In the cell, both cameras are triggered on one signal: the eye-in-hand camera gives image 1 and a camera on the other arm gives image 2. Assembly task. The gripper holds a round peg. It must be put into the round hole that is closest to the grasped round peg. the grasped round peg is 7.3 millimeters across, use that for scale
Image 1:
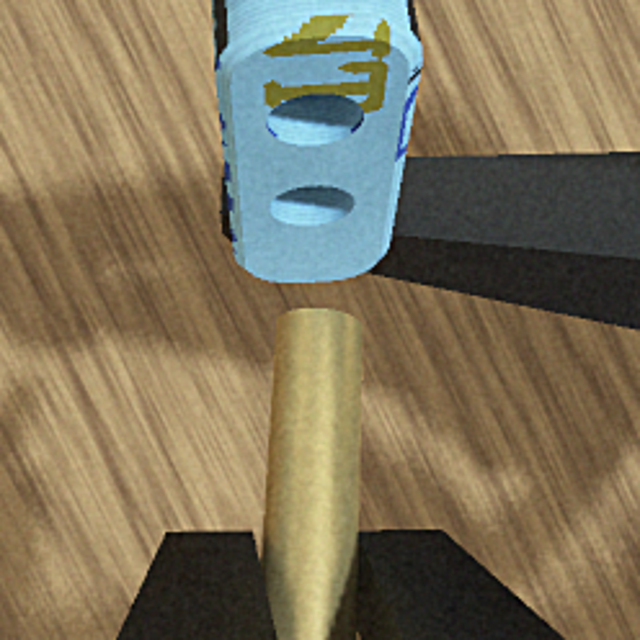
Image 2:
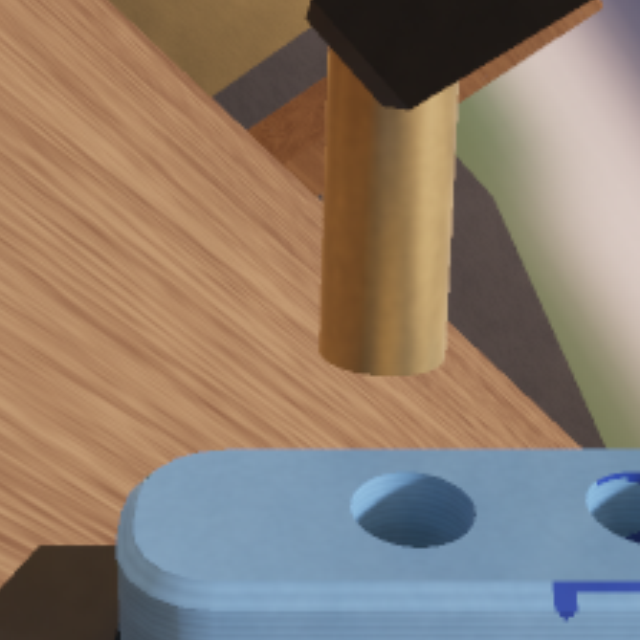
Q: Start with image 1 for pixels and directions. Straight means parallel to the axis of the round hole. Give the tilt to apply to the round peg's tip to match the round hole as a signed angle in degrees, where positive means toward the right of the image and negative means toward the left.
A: -7°

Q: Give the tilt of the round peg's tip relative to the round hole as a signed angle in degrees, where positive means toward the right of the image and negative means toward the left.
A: +7°

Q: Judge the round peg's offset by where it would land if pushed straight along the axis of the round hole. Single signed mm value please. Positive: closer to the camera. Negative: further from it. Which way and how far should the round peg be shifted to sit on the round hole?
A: 2

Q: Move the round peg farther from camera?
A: No

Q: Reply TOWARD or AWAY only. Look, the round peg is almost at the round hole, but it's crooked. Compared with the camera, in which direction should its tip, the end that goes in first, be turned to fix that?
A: TOWARD
